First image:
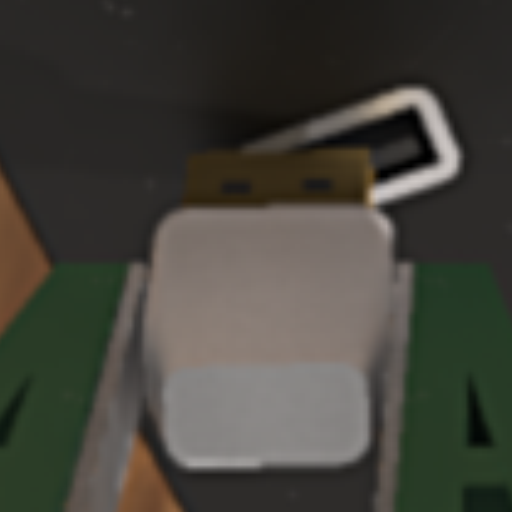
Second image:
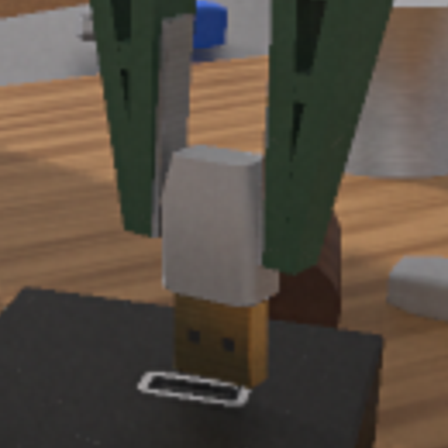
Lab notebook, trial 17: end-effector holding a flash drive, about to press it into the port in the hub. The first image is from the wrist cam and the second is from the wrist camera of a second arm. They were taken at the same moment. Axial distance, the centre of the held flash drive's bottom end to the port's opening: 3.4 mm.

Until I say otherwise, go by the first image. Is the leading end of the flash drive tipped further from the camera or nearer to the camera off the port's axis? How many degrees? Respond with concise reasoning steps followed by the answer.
If it were straight, the flash drive would be seen about 27° from end-on
It's seen about 25° from end-on
Its rear end leans 27 - 25 = 2° nearer to the camera, so its leading end points further from the camera
Answer: Further, 2 deg
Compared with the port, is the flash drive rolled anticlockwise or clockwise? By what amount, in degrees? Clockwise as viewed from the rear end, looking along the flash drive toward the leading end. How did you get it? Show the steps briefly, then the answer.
Across its leading end, its midline runs from [190, 182] to [370, 178]
Matched to the port, that would run from [198, 212] to [363, 148]
So it's rolled about 21° clockwise
Answer: Clockwise, 21 deg
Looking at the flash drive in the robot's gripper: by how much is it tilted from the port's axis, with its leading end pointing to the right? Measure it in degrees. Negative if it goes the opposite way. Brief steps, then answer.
Leading end at [280, 180]
30 mm back along its center line: [267, 410]
If it were straight, that would be at [237, 420]
The difference has a component of 27.7 px to the right
At about 17.78 px/mm, that's 27.7 / 17.78 = 1.6 mm
Its rear end leans asin(1.6 / 30) = 3° that way, so its leading end points to the left
Answer: -3
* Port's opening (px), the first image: [346, 162]
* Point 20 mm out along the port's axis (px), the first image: [327, 308]
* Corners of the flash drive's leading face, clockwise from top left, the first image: [188, 151], [369, 147], [371, 208], [192, 213]
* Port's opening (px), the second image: [194, 388]
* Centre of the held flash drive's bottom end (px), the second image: [220, 375]
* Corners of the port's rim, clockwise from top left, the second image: [153, 375], [242, 388], [235, 402], [145, 388]
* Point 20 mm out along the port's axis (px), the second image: [201, 250]
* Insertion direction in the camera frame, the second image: [-0.01, 0.96, 0.29]
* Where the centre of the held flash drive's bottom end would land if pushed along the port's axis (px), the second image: [218, 397]
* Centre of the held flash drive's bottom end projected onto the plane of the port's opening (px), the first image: [284, 158]
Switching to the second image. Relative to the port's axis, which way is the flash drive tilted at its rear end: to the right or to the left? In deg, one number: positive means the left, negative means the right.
3
